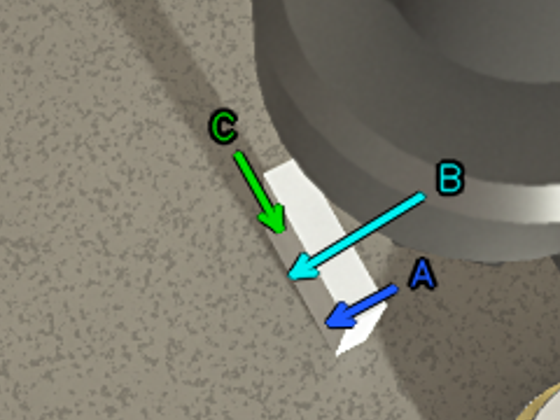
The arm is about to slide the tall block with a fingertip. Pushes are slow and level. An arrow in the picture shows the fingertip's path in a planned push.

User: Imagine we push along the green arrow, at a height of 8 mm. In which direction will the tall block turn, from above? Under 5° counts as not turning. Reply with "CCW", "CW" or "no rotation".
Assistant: no rotation
